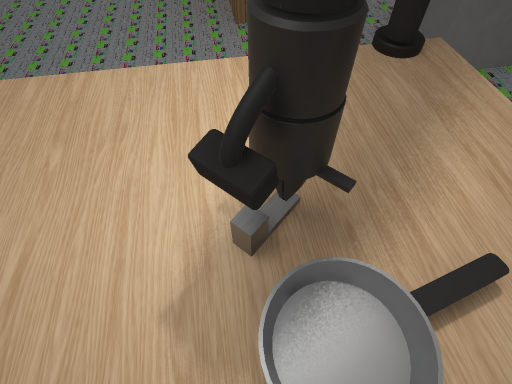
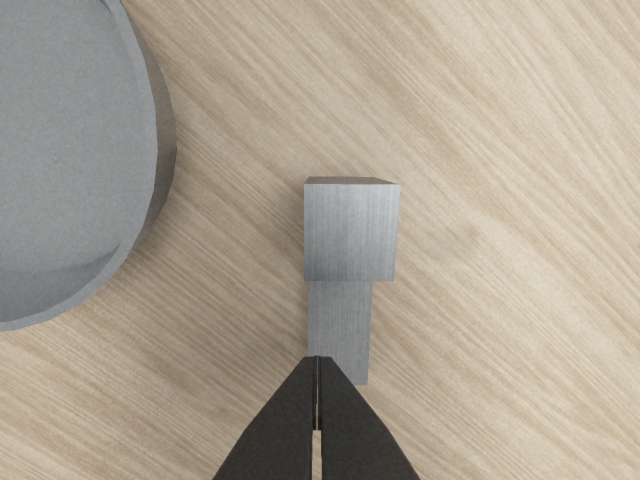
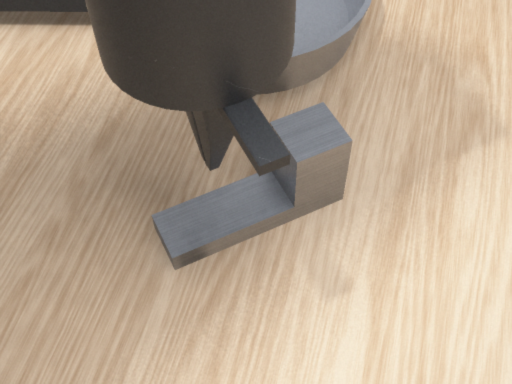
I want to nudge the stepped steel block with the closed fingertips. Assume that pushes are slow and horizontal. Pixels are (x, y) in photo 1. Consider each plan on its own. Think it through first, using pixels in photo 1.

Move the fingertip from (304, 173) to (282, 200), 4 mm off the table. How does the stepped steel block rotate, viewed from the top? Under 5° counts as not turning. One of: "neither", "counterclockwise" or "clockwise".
Center of mass: (259, 222)
The line of the push goes through the center of mass.
That leaves almost no lever to turn it.
Answer: neither

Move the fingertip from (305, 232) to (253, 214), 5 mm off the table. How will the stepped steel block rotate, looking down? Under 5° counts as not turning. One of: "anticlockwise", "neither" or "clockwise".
Center of mass: (259, 222)
Looking along the push, its line passes 14 mm right of the center of mass.
Pushing on the right turns it counterclockwise.
Answer: anticlockwise

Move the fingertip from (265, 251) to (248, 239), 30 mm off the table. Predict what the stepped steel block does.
Center of mass: (259, 222)
Looking along the push, its line passes 28 mm left of the center of mass.
Pushing on the left turns it clockwise.
Answer: It slides, and turns clockwise by about 15° (seen from above).

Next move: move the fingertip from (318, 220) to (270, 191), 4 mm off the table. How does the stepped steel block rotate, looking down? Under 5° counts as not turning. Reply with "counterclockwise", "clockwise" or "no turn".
Center of mass: (259, 222)
Looking along the push, its line passes 49 mm right of the center of mass.
Pushing on the right turns it counterclockwise.
Answer: counterclockwise
